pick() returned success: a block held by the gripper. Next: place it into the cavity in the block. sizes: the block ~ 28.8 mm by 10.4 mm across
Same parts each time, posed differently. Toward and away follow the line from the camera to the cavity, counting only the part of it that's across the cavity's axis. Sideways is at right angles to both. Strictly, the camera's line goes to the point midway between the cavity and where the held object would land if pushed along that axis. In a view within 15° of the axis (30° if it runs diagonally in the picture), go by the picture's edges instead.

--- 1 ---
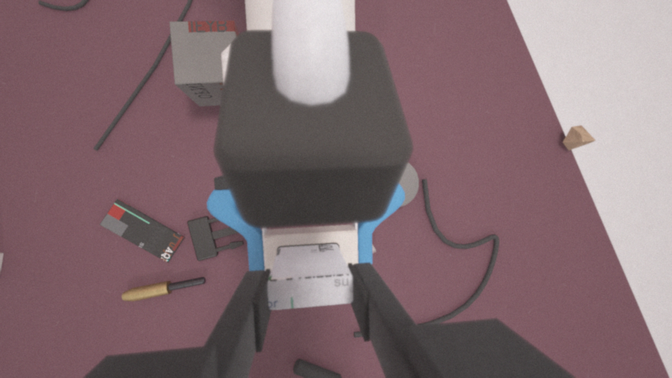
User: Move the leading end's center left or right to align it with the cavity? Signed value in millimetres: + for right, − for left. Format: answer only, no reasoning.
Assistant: 0.0
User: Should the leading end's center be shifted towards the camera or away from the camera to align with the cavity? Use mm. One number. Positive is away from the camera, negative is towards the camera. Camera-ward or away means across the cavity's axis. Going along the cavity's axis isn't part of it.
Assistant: 0.0
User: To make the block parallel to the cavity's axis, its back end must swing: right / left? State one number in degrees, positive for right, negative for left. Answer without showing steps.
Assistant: 0
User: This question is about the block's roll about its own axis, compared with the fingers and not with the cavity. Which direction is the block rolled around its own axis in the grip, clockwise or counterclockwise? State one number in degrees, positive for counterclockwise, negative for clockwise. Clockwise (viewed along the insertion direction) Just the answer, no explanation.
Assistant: 0
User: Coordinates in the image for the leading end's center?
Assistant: (308, 256)
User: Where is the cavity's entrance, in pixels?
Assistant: (308, 256)
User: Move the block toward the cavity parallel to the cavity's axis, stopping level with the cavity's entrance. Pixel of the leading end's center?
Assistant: (308, 256)
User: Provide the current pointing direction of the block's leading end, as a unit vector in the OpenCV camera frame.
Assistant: [-0.11, -0.06, 0.99]
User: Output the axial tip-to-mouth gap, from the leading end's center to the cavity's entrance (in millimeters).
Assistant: 0.3

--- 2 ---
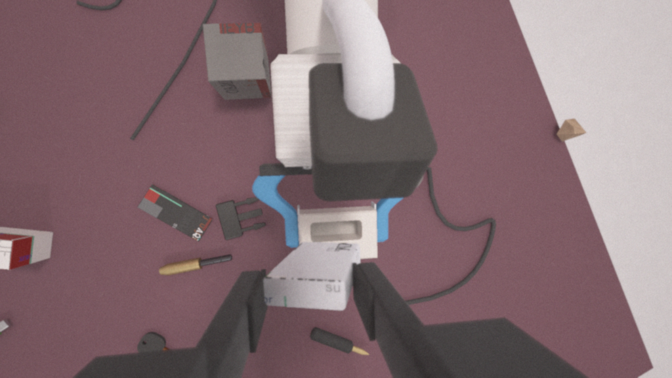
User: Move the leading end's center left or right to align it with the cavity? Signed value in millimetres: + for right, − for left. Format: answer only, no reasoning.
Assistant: +7.1
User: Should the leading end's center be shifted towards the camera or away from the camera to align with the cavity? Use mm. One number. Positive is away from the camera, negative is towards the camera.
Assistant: -0.6
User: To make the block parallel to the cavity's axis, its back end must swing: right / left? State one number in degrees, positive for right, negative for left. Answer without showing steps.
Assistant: +17
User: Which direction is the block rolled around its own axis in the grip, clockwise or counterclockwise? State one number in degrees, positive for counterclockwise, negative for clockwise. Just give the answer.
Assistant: 0
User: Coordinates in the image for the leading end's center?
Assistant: (330, 252)
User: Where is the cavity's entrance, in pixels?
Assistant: (336, 231)
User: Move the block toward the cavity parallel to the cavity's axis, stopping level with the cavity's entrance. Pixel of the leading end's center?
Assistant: (325, 236)
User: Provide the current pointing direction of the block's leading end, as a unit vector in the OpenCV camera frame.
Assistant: [0.20, -0.11, 0.97]
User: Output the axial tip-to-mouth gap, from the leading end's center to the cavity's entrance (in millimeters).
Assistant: 30.2

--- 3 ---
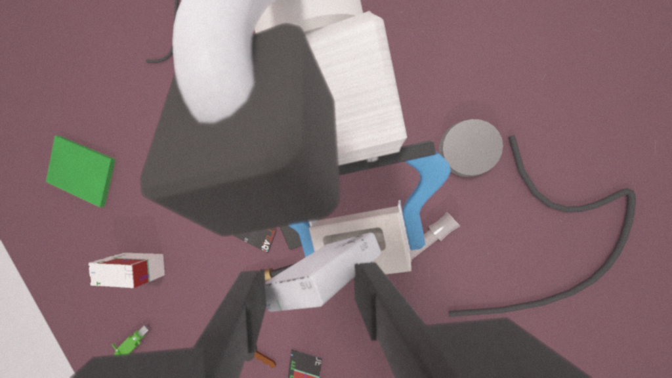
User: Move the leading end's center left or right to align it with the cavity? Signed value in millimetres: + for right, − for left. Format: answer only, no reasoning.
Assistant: -0.6
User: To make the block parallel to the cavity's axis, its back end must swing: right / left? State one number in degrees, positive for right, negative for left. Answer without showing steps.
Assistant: +16
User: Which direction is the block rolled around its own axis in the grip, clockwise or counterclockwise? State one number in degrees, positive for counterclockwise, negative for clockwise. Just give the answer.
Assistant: +25
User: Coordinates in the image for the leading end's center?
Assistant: (351, 249)
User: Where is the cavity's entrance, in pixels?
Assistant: (353, 243)
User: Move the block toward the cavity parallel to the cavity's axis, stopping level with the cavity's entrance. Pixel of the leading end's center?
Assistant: (354, 243)
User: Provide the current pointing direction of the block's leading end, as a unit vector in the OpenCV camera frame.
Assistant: [0.56, -0.21, 0.80]
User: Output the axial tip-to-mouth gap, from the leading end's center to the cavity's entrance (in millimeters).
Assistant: 8.0
